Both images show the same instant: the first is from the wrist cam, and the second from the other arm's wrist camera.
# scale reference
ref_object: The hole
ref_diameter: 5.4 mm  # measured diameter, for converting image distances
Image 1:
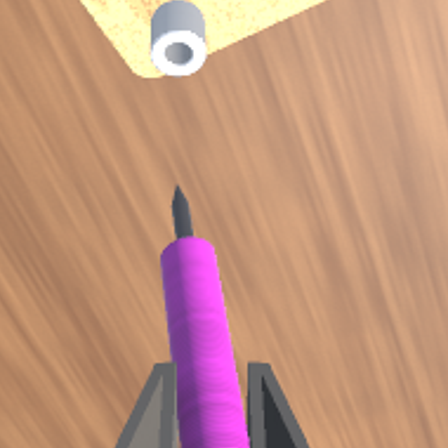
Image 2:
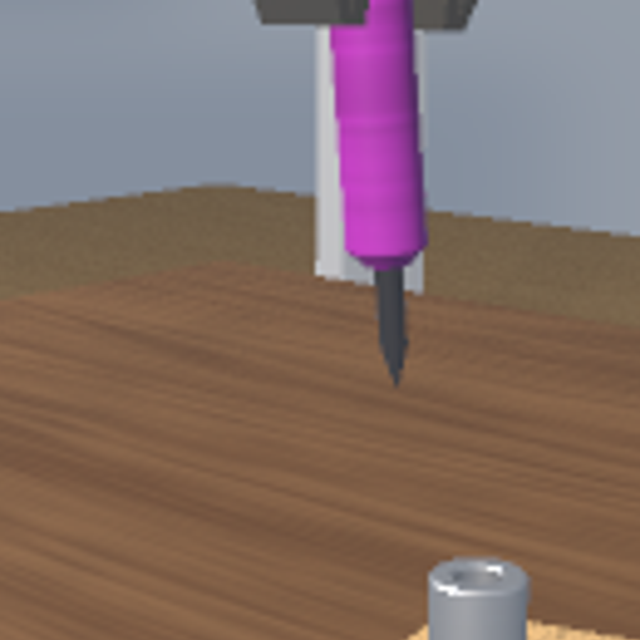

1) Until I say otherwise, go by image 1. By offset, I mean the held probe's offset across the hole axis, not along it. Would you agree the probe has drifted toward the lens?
No
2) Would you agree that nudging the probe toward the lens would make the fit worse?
No
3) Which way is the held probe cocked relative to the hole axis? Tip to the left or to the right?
Left
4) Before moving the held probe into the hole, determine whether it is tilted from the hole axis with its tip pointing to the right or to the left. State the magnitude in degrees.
Left, 6 degrees
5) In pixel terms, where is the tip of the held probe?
(177, 185)
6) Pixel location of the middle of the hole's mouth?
(178, 54)
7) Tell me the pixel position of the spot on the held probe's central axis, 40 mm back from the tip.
(205, 384)
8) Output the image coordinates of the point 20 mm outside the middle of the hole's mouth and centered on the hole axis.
(179, 123)
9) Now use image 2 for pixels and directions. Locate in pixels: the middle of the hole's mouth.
(478, 574)
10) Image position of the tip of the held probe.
(396, 385)
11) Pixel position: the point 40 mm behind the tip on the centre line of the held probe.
(372, 42)
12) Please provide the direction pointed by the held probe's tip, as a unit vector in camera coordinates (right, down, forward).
[0.05, 0.98, 0.20]
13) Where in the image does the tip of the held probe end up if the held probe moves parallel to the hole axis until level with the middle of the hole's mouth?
(395, 529)
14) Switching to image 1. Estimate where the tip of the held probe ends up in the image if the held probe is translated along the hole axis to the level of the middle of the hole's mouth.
(176, 121)
